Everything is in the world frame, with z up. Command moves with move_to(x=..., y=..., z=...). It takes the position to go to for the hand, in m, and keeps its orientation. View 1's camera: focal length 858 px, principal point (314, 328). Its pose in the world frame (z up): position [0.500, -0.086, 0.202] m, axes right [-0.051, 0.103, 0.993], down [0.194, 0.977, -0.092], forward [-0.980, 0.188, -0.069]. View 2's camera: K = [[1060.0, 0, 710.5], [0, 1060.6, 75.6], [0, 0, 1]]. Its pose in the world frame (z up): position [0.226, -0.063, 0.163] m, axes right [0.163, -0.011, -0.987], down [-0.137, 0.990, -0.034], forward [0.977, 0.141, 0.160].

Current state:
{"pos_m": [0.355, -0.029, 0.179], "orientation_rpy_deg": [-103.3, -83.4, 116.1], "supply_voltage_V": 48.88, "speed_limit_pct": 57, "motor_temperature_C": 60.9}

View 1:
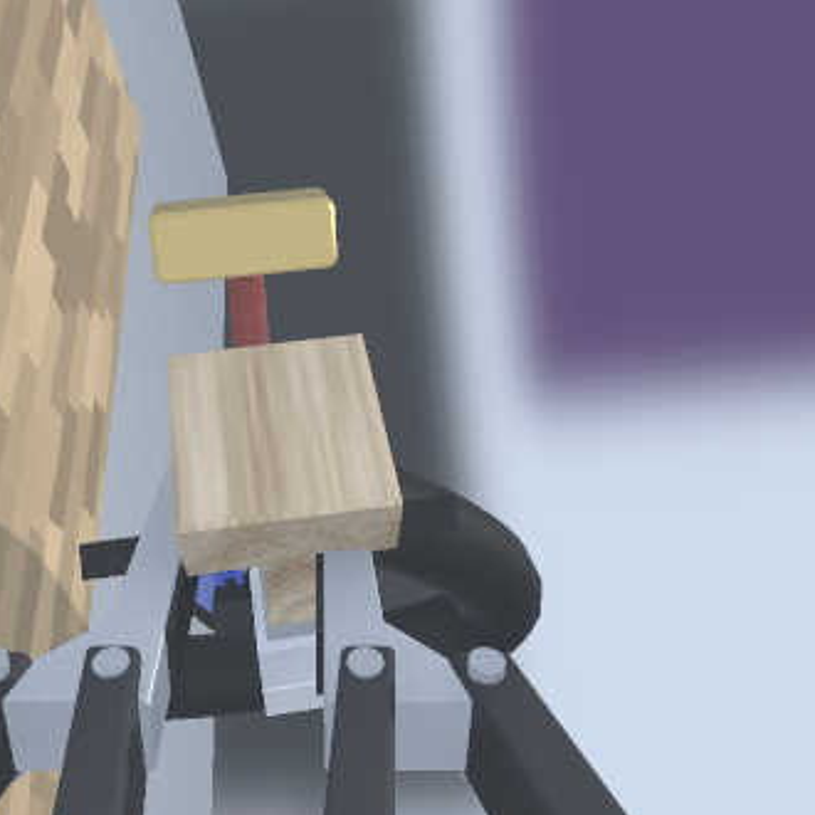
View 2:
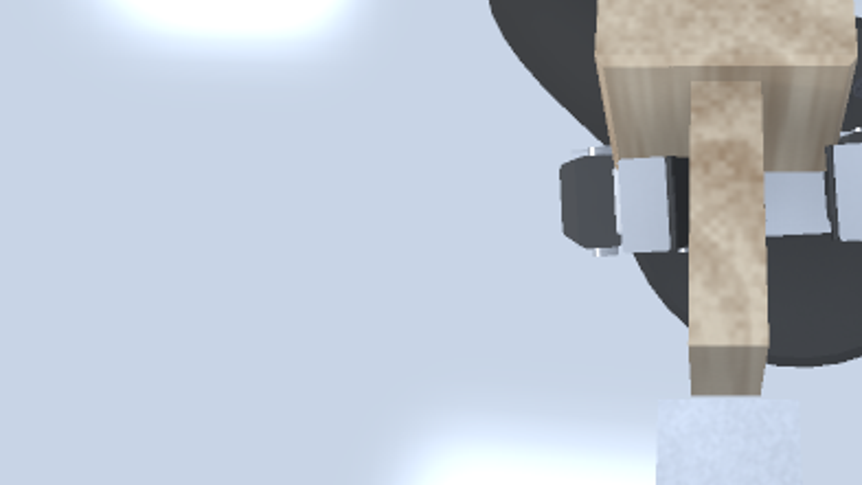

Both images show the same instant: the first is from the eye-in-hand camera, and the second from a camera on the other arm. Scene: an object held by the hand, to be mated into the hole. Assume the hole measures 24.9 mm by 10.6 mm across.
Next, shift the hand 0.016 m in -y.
move_to(x=0.355, y=-0.045, z=0.179)
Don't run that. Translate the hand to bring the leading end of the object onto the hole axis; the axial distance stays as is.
move_to(x=0.354, y=-0.029, z=0.179)
